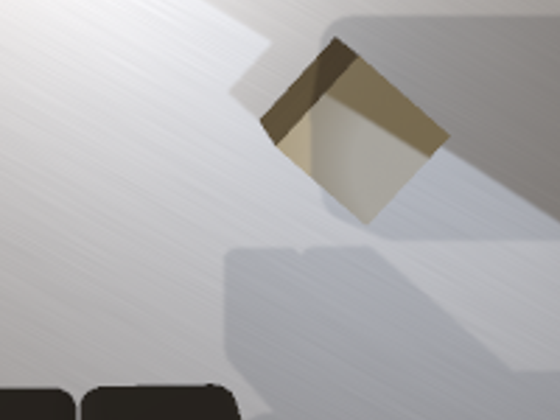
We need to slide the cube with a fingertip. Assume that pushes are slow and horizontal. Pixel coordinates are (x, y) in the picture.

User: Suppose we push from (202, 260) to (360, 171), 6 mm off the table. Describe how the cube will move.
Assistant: It slides, and turns counterclockwise by about 45° (seen from above).
